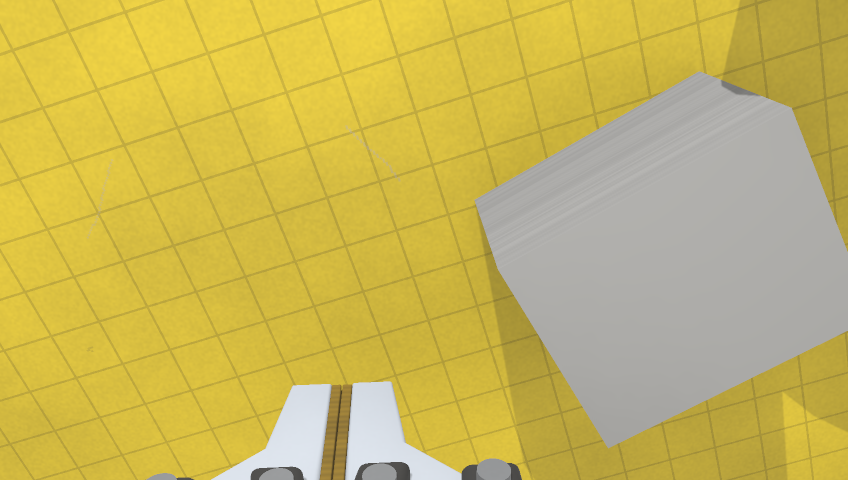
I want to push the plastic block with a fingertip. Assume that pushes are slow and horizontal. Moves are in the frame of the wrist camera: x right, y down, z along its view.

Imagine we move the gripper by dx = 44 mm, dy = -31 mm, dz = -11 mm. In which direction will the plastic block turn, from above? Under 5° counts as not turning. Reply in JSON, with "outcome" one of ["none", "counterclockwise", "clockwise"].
{"outcome": "clockwise"}
